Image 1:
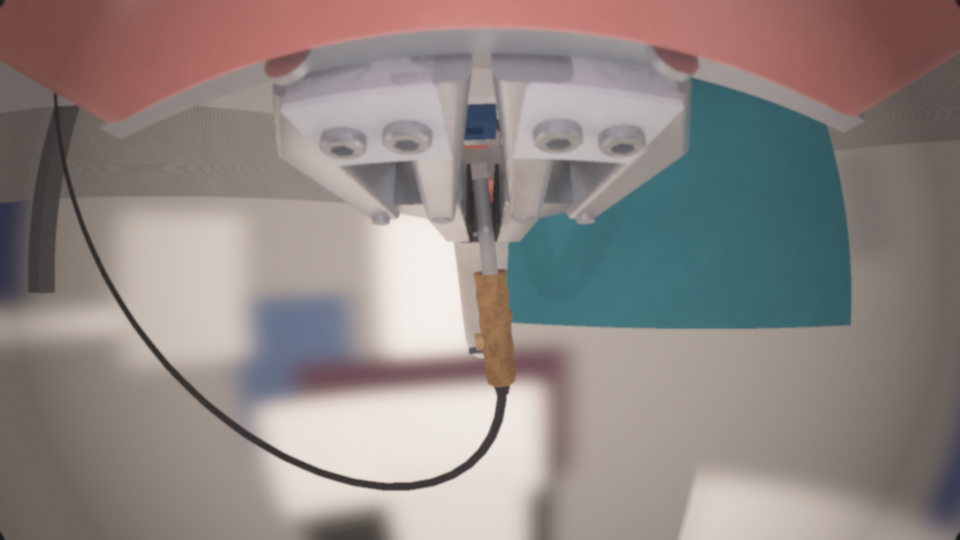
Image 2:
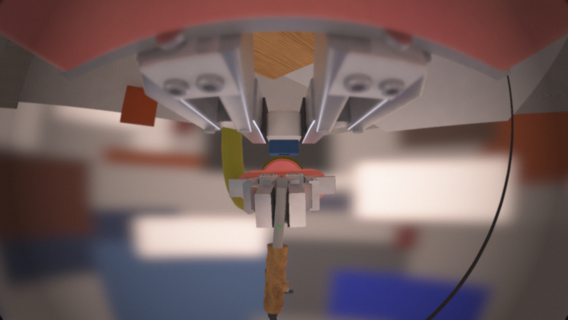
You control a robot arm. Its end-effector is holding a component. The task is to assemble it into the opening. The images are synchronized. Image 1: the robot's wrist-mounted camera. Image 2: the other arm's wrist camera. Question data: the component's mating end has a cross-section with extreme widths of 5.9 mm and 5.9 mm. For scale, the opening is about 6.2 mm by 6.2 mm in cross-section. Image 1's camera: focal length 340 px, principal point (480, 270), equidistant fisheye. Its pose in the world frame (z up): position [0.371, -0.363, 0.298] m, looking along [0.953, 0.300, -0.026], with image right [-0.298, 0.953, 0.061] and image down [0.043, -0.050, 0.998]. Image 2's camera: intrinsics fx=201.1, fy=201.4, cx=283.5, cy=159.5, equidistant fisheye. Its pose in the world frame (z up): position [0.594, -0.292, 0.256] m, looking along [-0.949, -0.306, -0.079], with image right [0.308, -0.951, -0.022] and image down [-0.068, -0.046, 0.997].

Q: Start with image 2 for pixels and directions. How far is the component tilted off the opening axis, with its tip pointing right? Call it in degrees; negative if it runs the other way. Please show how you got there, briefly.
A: Tip at (282, 178)
50 mm back along its center line: (276, 263)
If it were straight, that would be at (282, 259)
The difference has a component of 6.1 px left
At about 1.69 px/mm, that's 6.1 / 1.69 = 3.6 mm
Its tail end leans asin(3.6 / 50) = 4° that way, so its tip points right
Answer: +4

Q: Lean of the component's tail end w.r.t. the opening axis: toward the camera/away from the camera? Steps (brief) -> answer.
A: Tip at (282, 178)
50 mm back along its center line: (276, 263)
If it were straight, that would be at (282, 259)
The difference has a component of 5.0 px toward the camera
At about 0.68 px/mm, that's 5.0 / 0.68 = 7.4 mm
Its tail end leans asin(7.4 / 50) = 9° that way, so its tip points away from the camera
Answer: toward

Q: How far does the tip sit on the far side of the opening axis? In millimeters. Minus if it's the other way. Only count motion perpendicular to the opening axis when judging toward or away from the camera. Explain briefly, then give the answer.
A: Image 2: tip at (282, 178), opening at (283, 154)
Image 1: tip at (477, 164), opening at (474, 131)
Let g be the gap along the axis, d the offset away from image 2's camera, and s the offset to the right in image 2
s ≈ -0.8 mm
In image 2 it looks 13.7 mm out along the axis: 1.0 g + 0.1 d = 13.7
In image 1 it looks 12.2 mm out along the axis: 0.9 g - 0.43 d = 12.2
Solving: g = 13.7 mm, d = 0.3 mm
Answer: +0.3
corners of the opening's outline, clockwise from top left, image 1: (465, 128), (482, 127), (482, 134), (466, 135)
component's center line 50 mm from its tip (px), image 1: (493, 301)
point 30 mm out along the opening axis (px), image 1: (477, 208)
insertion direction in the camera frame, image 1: [-0.04, -1.00, 0.03]
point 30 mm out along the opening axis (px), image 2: (283, 206)
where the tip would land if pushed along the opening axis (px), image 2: (282, 154)
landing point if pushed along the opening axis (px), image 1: (476, 130)
